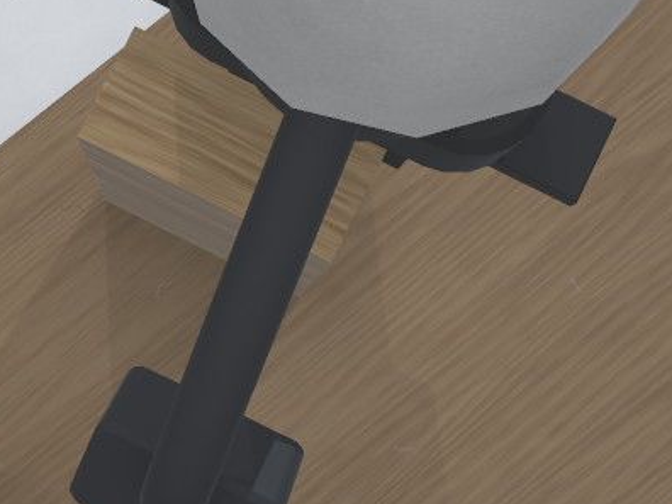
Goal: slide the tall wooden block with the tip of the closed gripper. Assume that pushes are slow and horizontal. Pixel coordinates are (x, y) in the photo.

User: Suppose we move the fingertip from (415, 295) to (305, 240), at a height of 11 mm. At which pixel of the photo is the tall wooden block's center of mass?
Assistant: (227, 178)

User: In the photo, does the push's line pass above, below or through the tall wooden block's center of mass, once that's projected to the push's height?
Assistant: Through it

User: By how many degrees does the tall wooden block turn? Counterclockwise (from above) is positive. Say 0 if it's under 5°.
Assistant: 0
